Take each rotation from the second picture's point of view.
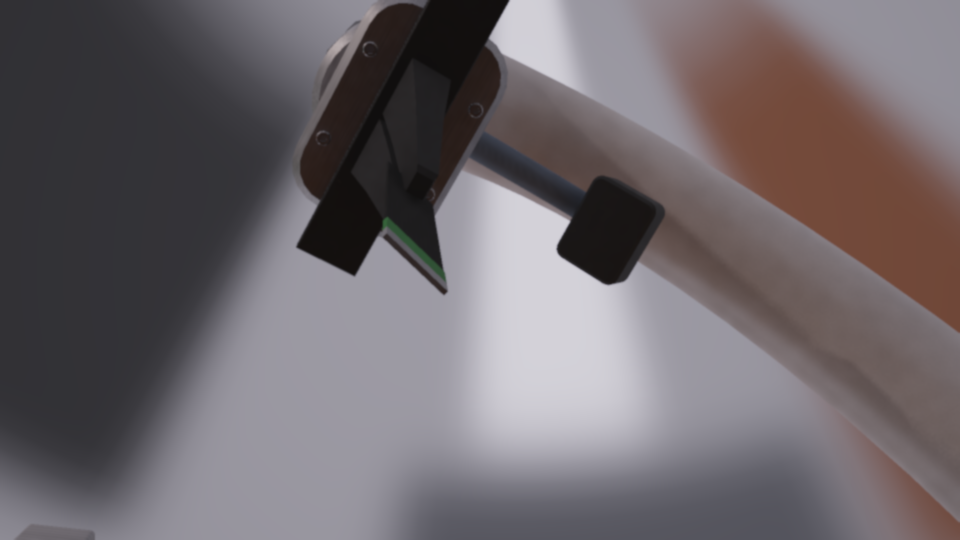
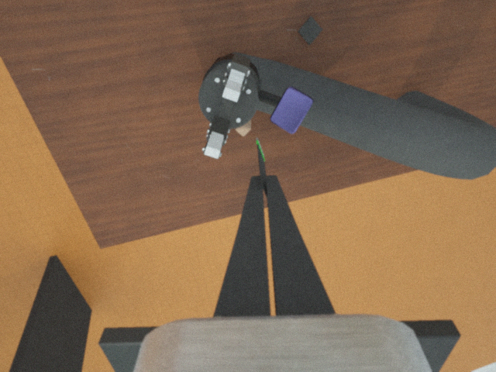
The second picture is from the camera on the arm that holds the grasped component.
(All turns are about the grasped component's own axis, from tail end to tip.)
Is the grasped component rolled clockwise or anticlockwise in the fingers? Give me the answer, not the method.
anticlockwise

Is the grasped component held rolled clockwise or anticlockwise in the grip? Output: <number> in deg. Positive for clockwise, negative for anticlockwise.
-17
